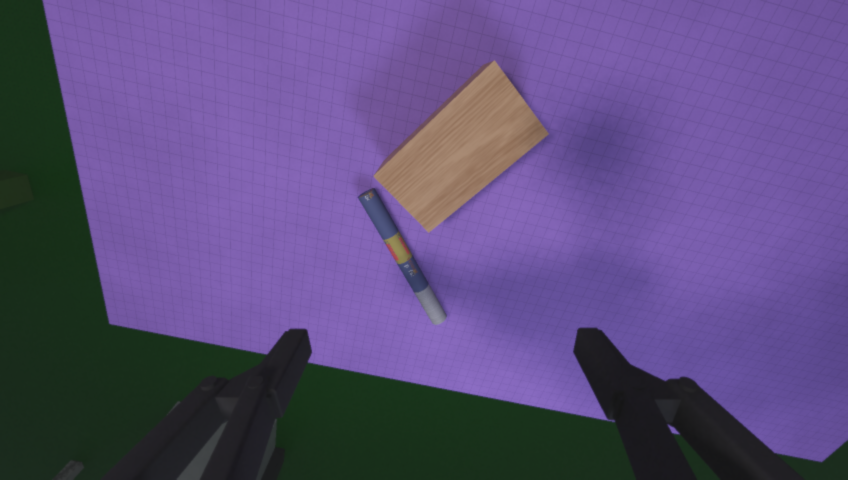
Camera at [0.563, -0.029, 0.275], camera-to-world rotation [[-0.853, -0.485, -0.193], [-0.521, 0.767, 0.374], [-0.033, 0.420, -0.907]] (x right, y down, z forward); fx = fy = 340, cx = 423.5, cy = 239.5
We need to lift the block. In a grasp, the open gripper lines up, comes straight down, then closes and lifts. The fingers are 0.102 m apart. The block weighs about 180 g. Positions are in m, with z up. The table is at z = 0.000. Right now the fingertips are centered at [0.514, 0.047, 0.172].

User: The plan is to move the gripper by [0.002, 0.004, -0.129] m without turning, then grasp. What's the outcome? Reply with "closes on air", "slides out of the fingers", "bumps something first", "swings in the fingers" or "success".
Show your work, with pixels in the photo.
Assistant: Open fingertips: [364, 222] and [503, 220]
Their height above the table: 0.043 m
Way in: clear.
The fingers overlap it by 0.009 m from their tips.
They meet a corner or a slope.
That's too steep for friction to hold.
Answer: slides out of the fingers

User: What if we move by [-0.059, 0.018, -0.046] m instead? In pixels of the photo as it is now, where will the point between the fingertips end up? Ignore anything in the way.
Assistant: [510, 350]

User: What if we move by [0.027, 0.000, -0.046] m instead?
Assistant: [393, 252]

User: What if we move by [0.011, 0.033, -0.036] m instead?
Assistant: [386, 324]

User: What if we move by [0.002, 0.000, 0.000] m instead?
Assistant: [436, 338]
